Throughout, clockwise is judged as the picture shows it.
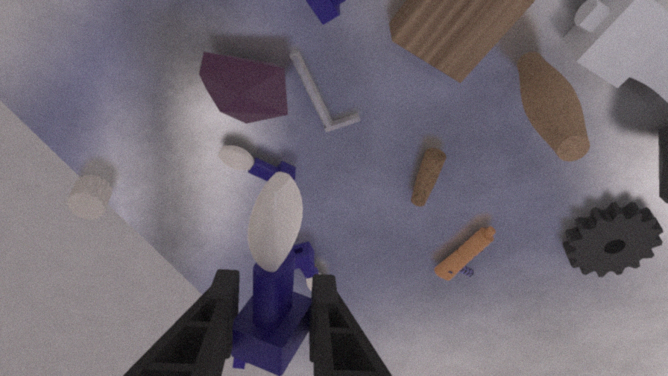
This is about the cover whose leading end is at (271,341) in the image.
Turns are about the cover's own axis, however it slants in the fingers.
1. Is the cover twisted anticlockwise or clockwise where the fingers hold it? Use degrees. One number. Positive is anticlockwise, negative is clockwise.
-24
